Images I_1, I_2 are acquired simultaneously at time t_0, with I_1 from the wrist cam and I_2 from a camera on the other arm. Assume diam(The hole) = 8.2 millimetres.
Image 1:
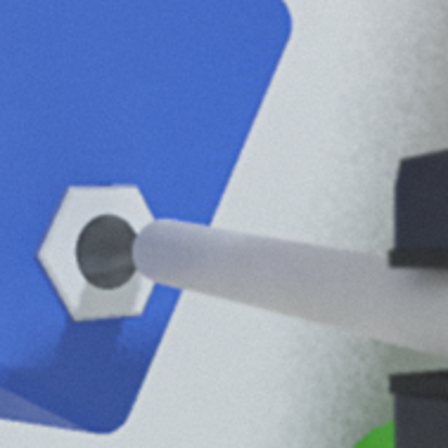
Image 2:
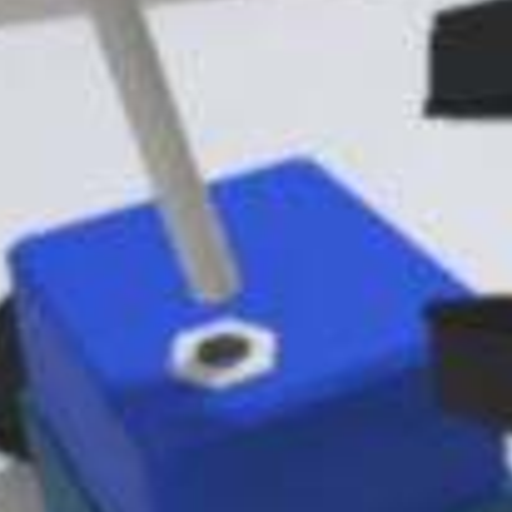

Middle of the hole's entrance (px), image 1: (108, 251)
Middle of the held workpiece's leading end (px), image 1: (162, 250)
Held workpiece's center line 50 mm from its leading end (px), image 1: (427, 307)
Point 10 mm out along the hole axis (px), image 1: (163, 252)
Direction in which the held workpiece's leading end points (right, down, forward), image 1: [-0.54, -0.07, 0.84]
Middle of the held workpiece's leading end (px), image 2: (217, 290)
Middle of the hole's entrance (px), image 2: (223, 350)
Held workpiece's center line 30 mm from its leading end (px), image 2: (142, 87)
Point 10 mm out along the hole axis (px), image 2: (215, 288)
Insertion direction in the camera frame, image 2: [0.02, 0.90, 0.43]
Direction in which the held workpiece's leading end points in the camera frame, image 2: [0.25, 0.89, 0.39]
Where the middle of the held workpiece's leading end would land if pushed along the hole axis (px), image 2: (224, 350)
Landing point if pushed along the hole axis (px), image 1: (109, 250)

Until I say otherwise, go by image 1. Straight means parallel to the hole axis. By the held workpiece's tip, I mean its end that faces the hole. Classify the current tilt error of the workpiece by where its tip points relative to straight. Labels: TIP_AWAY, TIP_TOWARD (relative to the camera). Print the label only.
TIP_AWAY

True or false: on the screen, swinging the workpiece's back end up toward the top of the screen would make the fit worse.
False

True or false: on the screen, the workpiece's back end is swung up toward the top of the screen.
False
